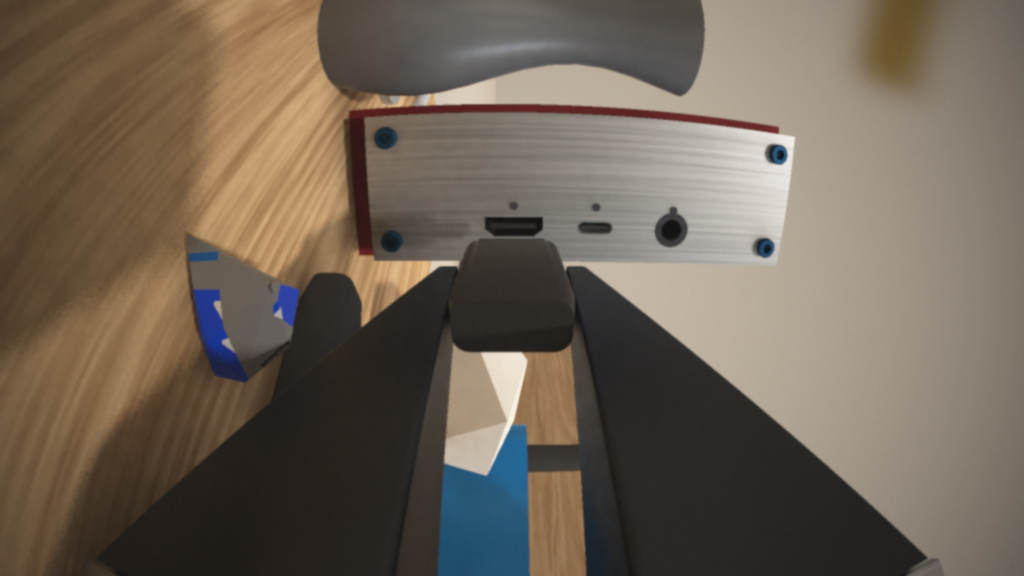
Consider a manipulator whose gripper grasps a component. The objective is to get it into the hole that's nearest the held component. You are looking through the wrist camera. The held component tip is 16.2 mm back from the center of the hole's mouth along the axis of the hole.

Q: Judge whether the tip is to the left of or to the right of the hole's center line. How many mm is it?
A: 0.5 mm left

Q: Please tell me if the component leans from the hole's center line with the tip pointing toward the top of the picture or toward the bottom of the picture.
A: down

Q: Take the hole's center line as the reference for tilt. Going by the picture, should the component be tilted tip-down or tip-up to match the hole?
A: tip-up

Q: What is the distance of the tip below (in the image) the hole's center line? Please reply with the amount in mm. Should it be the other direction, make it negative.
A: 0.7
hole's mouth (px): (513, 226)
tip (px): (511, 248)
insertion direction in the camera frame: [0.00, -0.38, 0.93]
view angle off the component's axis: 15 deg
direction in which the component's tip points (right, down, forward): [0.00, -0.35, 0.94]
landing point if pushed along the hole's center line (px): (511, 229)
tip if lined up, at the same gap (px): (514, 245)
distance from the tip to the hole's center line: 0.9 mm
